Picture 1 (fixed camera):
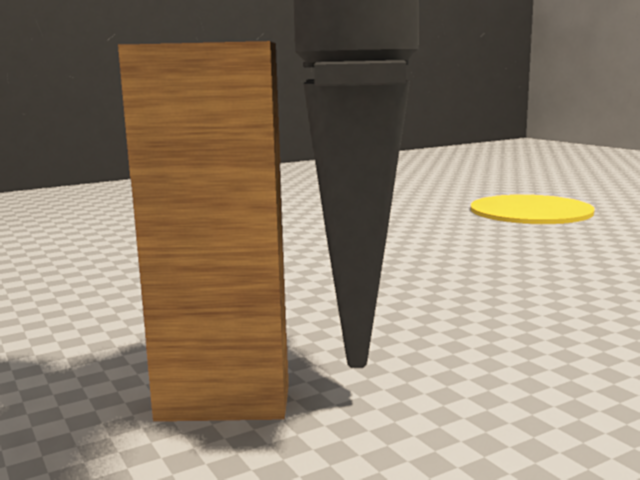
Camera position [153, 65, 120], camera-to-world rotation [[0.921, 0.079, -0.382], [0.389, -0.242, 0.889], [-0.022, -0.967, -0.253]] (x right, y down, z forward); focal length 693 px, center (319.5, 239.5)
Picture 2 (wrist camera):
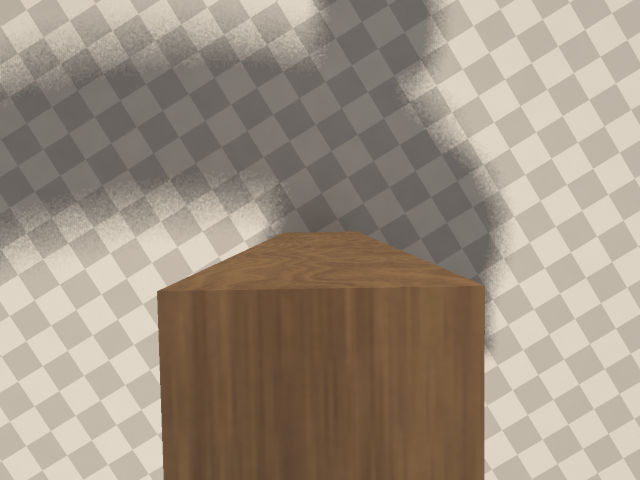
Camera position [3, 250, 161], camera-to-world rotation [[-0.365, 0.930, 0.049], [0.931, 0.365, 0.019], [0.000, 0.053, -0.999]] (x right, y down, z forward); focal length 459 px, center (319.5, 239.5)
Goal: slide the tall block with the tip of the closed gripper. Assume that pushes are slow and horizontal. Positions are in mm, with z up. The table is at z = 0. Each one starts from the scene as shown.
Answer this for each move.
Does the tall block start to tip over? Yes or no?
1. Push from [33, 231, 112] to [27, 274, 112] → Yes
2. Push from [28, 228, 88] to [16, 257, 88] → Yes
